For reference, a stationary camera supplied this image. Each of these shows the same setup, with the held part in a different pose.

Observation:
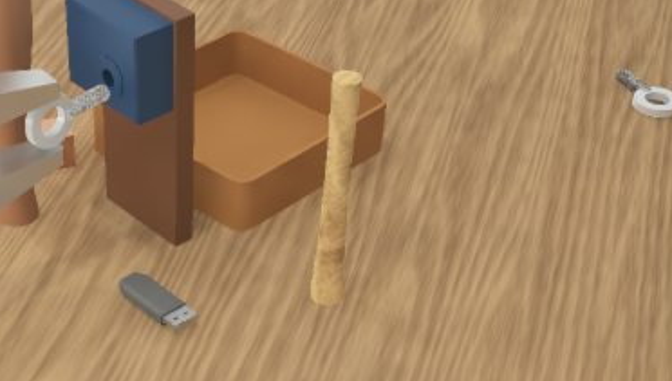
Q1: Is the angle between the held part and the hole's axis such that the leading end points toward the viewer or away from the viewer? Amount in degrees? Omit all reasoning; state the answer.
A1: 5° away
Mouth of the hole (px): (108, 78)
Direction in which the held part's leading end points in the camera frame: [0.69, -0.49, 0.53]
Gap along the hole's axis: 0.7 mm

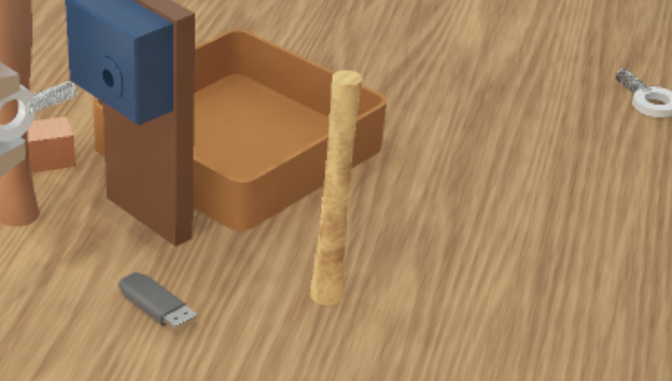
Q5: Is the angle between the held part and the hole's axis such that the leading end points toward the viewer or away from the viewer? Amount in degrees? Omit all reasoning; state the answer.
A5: 0°
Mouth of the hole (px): (108, 78)
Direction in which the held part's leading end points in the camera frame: [0.78, -0.41, 0.47]
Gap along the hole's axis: 18.9 mm

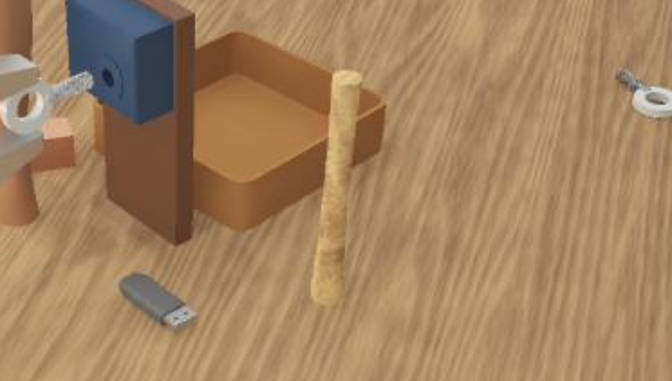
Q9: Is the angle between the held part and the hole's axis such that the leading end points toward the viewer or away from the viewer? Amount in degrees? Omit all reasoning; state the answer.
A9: 0°
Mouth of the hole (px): (108, 78)
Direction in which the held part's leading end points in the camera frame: [0.77, -0.44, 0.47]
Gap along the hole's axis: 10.9 mm

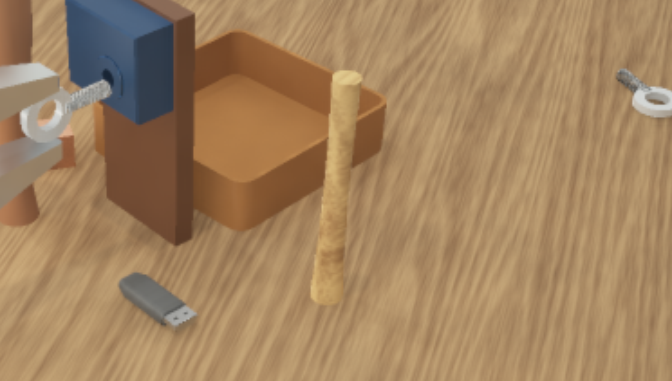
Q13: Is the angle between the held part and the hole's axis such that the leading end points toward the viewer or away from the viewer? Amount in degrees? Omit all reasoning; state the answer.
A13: 3° away
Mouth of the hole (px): (108, 78)
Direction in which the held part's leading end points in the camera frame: [0.74, -0.45, 0.50]
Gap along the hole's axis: 4.7 mm

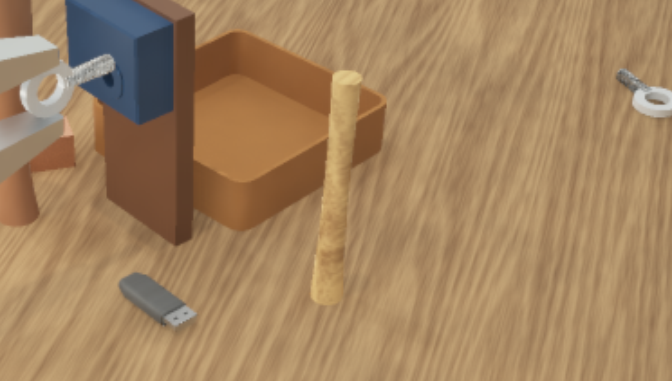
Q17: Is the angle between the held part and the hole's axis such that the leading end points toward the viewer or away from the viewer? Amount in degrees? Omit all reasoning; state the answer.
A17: 0°
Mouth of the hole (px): (108, 78)
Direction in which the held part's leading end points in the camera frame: [0.77, -0.44, 0.47]
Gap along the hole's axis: 6.6 mm

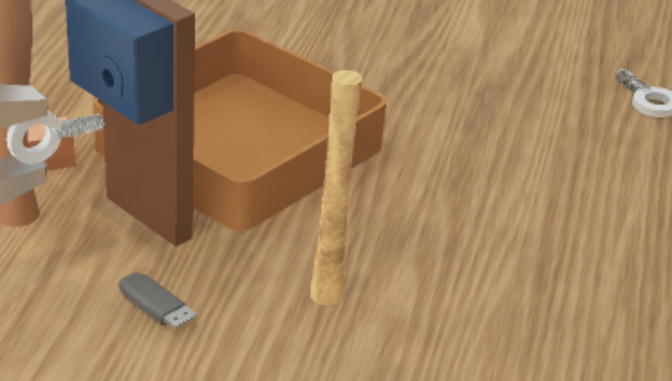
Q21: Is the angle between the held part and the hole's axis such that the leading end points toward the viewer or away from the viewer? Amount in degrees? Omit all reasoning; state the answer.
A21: 4° toward
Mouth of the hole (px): (108, 78)
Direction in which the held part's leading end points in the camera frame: [0.85, -0.29, 0.44]
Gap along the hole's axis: 5.4 mm

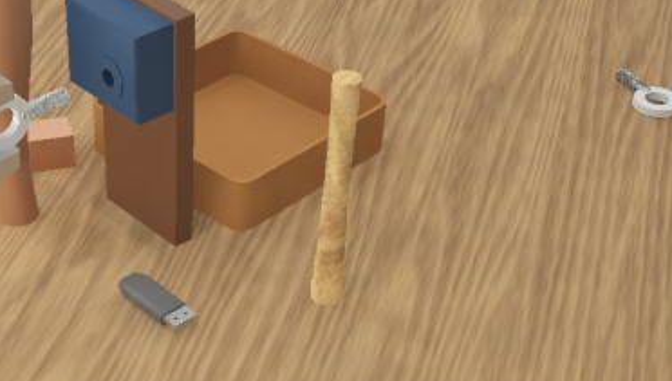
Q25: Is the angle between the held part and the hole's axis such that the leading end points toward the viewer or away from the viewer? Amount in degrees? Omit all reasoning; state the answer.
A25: 0°
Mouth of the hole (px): (108, 78)
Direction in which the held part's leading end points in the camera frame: [0.77, -0.44, 0.47]
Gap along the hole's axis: 24.4 mm

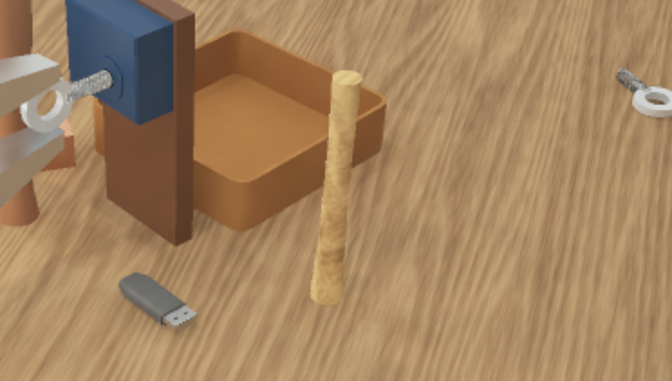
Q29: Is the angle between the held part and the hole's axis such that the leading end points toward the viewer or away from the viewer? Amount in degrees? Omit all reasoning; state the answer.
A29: 0°
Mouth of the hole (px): (108, 78)
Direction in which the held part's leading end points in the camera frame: [0.77, -0.44, 0.47]
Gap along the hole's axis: 0.2 mm
